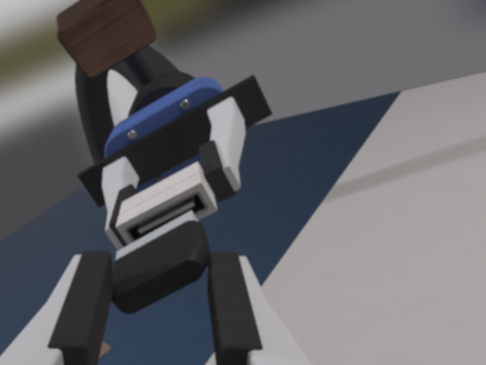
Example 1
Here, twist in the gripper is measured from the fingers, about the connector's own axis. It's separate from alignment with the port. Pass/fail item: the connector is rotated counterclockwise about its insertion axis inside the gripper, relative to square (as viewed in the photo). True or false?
True
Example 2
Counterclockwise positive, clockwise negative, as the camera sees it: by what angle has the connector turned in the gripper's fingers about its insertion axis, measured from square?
31°
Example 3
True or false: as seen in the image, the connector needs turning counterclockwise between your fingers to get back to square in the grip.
False
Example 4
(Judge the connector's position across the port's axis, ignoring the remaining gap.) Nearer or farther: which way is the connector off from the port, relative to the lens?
Nearer
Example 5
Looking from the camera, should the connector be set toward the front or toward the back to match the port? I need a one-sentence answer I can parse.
It should be set toward the back.
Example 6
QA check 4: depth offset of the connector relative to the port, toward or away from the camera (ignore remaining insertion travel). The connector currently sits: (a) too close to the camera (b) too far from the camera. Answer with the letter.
a
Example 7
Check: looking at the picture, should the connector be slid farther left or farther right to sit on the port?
Farther right
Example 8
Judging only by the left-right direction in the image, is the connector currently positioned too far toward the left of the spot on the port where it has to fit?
Yes
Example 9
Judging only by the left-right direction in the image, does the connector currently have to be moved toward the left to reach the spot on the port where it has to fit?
No
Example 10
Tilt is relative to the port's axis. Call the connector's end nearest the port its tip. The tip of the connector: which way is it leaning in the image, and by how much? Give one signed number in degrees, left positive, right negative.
2°
